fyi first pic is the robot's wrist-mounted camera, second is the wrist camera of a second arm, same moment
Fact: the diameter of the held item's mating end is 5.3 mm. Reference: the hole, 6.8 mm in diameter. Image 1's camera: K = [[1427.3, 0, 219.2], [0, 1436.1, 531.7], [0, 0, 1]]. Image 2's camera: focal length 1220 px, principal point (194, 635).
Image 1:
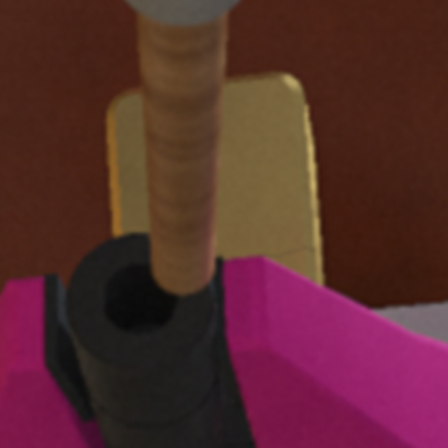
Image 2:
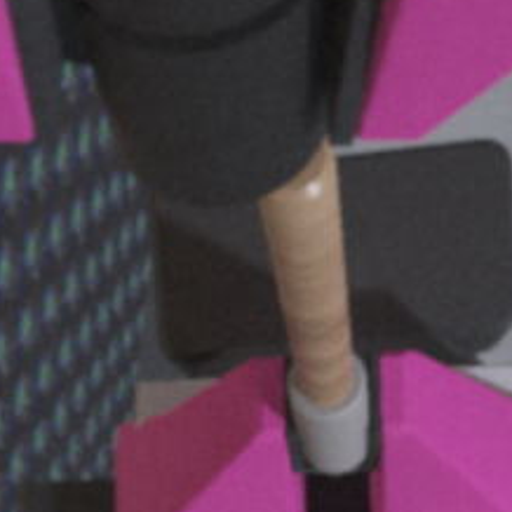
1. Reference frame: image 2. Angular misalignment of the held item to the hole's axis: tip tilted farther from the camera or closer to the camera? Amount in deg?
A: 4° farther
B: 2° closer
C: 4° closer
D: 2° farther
C
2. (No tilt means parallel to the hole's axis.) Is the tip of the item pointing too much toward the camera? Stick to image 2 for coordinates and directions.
Yes
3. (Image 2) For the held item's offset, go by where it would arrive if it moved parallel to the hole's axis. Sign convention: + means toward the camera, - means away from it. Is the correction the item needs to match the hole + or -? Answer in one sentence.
The correction is -.
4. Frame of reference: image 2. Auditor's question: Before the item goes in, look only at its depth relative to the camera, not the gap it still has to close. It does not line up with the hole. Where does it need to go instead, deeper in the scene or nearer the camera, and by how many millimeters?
Deeper in the scene, 0.7 mm
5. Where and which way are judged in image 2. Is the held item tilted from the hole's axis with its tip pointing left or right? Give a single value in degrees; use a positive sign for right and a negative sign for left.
-3
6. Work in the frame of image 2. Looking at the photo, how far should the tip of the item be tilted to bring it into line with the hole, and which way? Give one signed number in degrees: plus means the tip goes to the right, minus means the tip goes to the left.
3°
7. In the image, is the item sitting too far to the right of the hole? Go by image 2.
Yes
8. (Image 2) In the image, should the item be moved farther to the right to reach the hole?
No
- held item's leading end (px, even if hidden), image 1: (183, 266)
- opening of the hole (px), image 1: (139, 298)
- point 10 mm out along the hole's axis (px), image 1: (130, 245)
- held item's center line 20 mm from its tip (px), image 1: (182, 160)
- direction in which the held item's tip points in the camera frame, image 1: [-0.02, 0.20, 0.98]
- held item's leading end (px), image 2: (292, 159)
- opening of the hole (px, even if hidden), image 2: (220, 109)
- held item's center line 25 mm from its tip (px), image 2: (315, 309)
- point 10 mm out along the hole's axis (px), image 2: (234, 200)
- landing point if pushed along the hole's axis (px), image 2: (289, 108)
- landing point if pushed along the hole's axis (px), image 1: (185, 293)
